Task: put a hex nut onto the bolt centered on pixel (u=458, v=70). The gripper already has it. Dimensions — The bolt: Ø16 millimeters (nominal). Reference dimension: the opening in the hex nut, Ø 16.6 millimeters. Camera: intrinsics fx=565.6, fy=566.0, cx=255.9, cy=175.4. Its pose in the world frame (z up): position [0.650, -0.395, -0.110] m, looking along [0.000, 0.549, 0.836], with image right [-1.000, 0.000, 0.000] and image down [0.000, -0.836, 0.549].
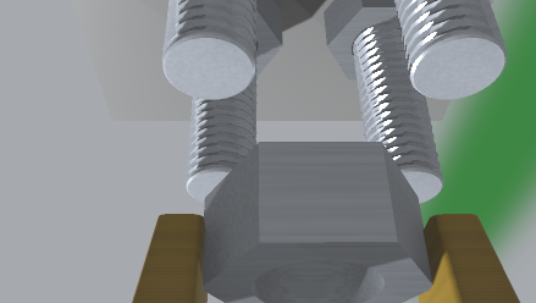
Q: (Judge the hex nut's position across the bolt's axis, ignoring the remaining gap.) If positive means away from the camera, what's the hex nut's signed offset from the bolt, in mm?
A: -8.9 mm

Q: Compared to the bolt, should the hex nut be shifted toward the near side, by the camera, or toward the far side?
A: Toward the far side, 8.9 mm.

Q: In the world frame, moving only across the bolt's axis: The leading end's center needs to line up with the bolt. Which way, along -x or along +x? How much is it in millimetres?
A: -x, 25.8 mm

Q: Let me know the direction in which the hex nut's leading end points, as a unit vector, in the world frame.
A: [0.00, 1.00, 0.00]

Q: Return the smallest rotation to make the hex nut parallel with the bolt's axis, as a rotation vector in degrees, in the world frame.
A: [0, 0, 0]

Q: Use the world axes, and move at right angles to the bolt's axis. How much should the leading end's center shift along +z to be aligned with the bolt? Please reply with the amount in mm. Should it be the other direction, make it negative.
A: 1.5

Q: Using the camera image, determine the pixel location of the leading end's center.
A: (311, 195)

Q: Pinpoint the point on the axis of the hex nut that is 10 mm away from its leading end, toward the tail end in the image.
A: (315, 261)

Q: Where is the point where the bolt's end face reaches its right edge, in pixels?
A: (504, 61)

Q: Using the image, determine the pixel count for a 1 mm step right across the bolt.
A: 6.4

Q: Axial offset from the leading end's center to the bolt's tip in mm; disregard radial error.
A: 25.1 mm

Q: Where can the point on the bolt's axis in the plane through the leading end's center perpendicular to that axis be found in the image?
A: (493, 201)

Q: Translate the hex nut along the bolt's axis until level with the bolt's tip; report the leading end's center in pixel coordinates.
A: (303, 64)

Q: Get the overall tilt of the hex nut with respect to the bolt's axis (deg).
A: 0 degrees
